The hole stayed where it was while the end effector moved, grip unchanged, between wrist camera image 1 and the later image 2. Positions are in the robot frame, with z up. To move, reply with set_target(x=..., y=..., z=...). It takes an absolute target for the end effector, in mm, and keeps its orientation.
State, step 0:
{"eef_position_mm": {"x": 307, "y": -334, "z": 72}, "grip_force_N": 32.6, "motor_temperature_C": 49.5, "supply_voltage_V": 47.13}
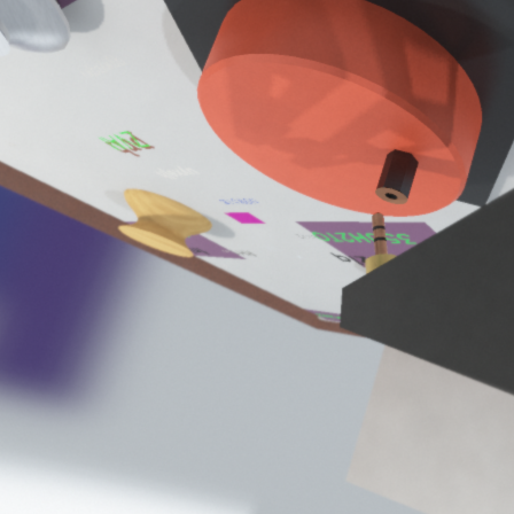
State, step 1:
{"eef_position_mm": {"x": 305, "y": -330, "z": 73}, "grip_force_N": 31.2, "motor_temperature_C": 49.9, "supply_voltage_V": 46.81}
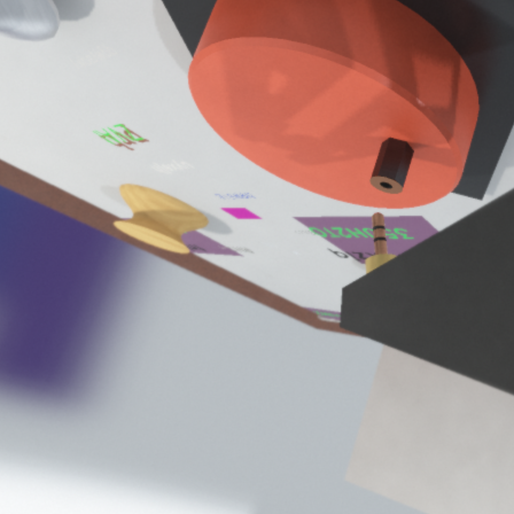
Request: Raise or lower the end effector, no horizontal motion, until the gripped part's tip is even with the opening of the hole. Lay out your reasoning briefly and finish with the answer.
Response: Now at {"x": 305, "y": -330, "z": 73}
Move by {"x": 0, "y": 0, "z": -9}
x: 305 + 0 = 305
y: -330 + 0 = -330
z: 73 - 9 = 64
Answer: set_target(x=305, y=-330, z=64)
